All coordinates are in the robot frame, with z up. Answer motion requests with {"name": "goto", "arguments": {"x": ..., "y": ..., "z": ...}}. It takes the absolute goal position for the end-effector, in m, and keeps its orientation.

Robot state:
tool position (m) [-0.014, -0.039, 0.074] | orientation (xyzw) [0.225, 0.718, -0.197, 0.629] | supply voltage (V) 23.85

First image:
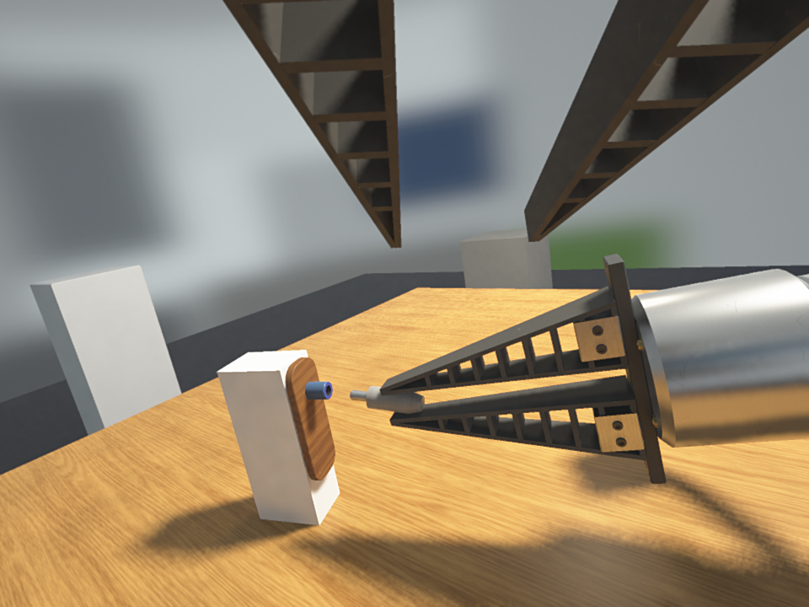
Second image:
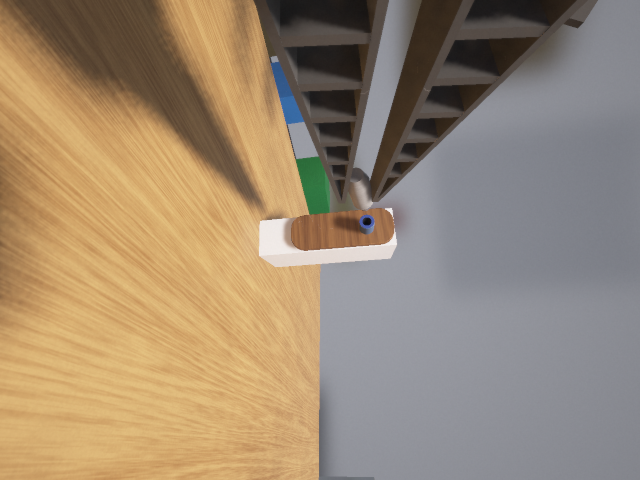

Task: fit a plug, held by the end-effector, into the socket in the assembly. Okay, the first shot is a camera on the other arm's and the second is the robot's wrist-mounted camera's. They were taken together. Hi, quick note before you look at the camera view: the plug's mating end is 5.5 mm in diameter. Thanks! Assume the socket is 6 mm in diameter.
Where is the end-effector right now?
[-0.014, -0.039, 0.074]
